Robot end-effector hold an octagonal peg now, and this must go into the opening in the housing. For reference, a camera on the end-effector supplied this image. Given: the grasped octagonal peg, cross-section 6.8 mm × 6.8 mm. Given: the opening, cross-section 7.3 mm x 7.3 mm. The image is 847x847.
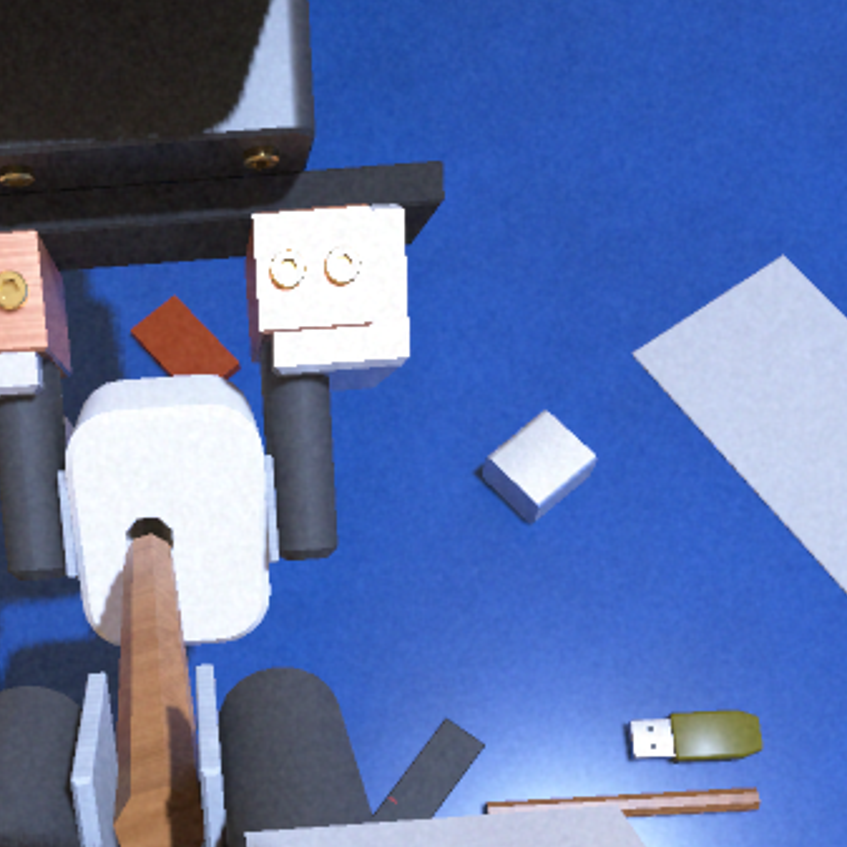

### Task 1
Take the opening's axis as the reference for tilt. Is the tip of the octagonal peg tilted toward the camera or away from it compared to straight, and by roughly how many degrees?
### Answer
Away from the camera, 4.9°
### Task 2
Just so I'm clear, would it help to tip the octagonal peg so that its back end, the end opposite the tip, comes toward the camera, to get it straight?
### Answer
No
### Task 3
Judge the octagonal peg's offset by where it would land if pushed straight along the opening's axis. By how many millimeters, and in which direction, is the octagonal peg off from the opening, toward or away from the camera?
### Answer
0.7 mm toward the camera
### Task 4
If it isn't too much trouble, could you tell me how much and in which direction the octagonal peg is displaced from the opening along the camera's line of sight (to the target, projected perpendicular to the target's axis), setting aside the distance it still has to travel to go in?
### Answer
0.7 mm toward the camera
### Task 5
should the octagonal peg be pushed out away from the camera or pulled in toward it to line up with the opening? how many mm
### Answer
pushed out away from the camera, 0.7 mm
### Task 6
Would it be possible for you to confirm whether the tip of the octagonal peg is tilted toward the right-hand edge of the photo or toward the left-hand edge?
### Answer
It is tilted toward the left-hand edge.
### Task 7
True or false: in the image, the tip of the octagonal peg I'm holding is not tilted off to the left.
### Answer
False
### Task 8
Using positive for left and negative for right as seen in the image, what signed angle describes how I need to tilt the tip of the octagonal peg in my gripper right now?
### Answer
-1.6°
